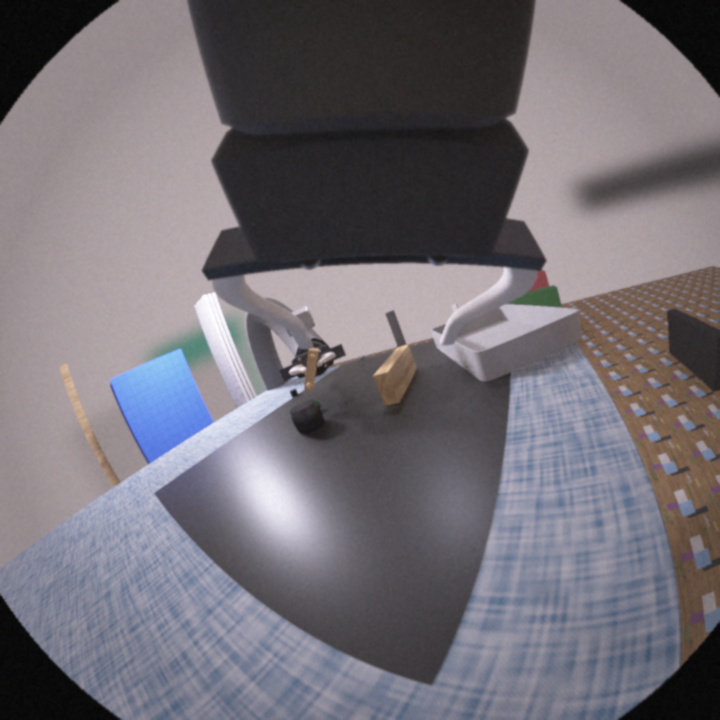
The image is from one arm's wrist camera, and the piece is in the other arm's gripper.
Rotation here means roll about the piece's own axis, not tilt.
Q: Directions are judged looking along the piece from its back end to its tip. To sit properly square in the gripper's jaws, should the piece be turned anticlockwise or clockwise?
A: Clockwise

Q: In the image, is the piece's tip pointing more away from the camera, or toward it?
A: Toward
